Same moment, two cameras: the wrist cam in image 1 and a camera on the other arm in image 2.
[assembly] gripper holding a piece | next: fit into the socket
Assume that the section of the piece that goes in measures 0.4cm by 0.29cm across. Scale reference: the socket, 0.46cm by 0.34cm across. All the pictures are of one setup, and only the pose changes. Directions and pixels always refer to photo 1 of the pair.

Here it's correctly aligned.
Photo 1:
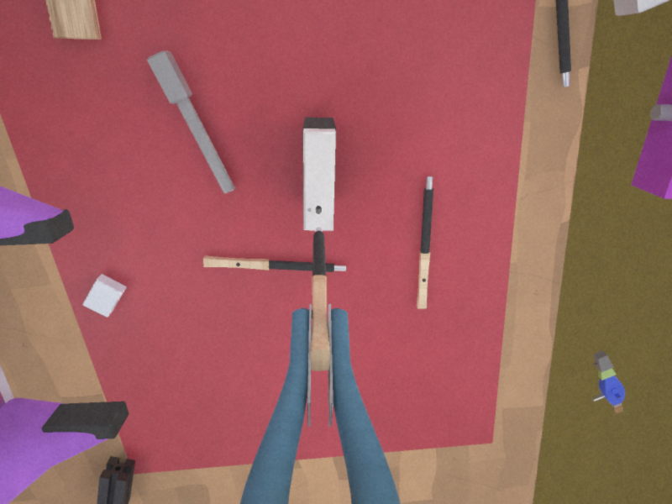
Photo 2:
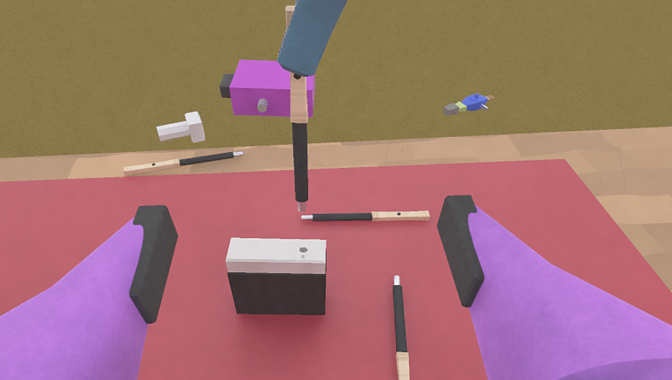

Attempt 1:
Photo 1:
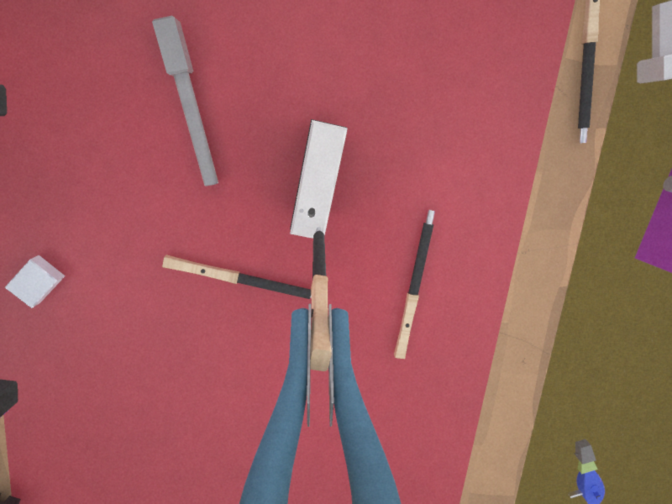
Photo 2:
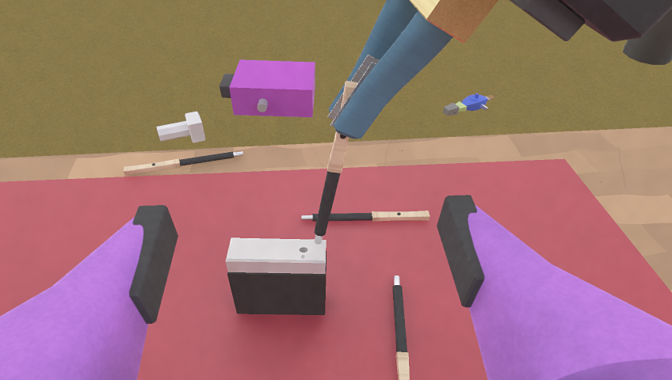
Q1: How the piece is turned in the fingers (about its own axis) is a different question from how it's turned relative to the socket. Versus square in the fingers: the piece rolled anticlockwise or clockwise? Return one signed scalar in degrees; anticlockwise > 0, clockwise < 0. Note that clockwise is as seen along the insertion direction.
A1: -10
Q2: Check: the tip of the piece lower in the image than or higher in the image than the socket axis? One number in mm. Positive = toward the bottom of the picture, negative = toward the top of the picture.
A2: 8.1
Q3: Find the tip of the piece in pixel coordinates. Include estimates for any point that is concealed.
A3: (318, 230)
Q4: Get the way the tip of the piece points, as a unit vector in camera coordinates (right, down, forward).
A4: [-0.04, -0.41, 0.91]

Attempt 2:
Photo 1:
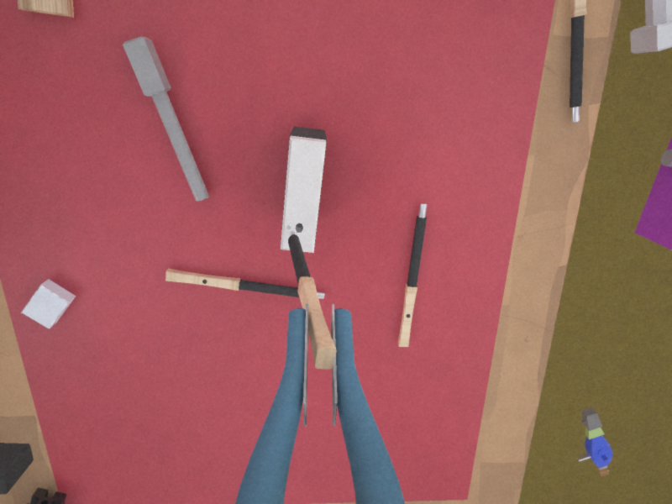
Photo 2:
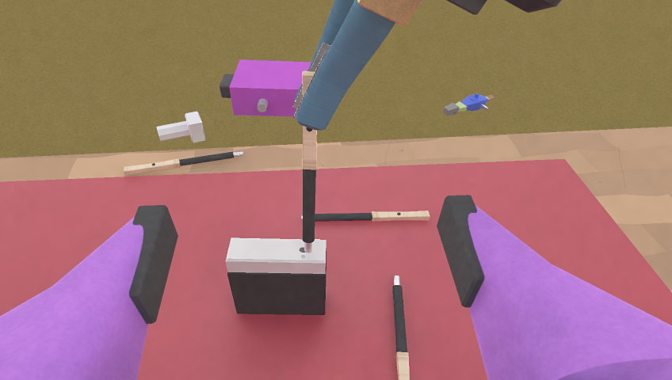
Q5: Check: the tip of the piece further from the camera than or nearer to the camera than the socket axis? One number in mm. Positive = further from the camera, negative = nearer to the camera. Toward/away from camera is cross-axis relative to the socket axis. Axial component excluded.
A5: 2.8
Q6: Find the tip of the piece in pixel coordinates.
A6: (291, 234)
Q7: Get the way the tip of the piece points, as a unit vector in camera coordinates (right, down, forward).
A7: [-0.18, -0.38, 0.91]

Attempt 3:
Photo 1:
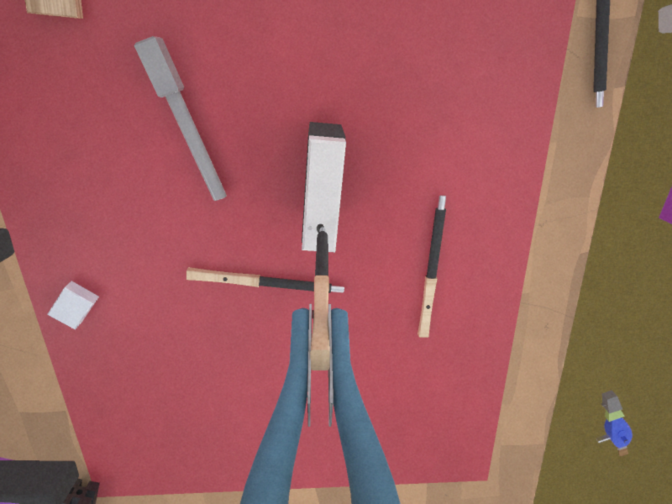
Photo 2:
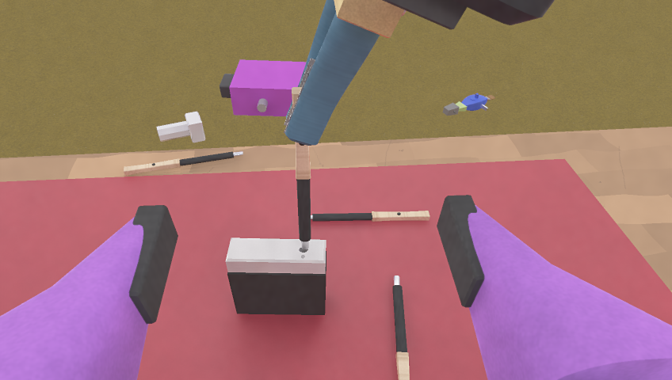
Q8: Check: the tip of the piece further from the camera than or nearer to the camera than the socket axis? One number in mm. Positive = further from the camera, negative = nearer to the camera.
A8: 1.1
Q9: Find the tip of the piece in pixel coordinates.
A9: (322, 230)
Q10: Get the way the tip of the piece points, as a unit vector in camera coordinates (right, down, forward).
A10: [-0.02, -0.40, 0.91]

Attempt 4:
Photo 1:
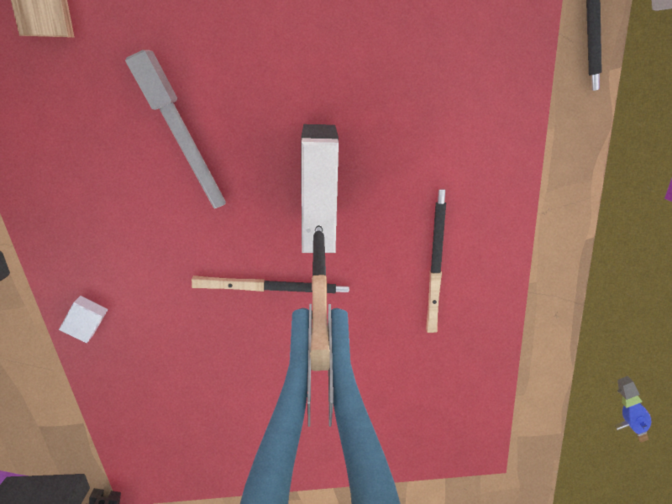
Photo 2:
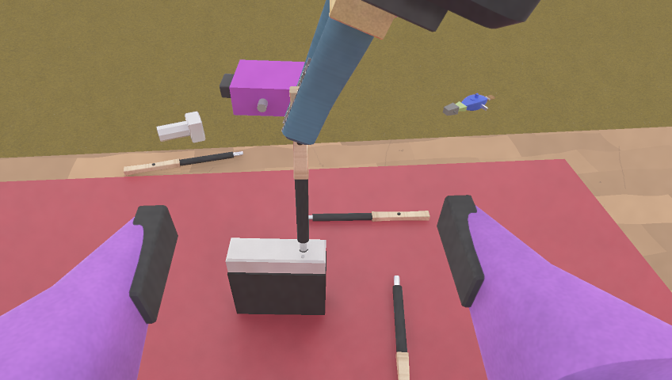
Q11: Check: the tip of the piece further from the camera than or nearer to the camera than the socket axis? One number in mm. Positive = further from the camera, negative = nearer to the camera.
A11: 0.1
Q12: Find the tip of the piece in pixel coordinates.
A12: (318, 230)
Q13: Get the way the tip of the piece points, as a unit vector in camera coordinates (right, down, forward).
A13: [-0.04, -0.41, 0.91]

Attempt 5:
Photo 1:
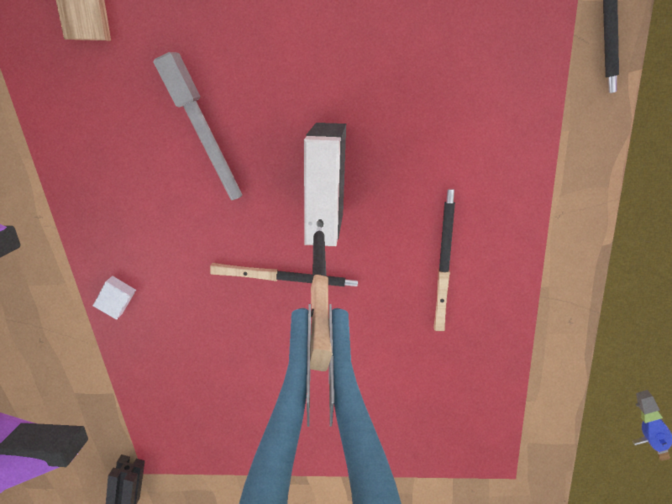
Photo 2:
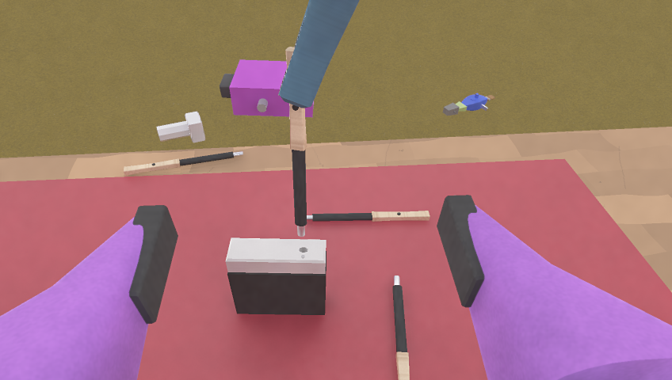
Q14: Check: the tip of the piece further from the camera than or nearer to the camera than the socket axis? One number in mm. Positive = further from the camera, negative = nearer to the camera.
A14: -1.1
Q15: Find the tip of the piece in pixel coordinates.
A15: (318, 230)
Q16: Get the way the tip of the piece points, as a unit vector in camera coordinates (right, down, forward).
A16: [-0.04, -0.41, 0.91]
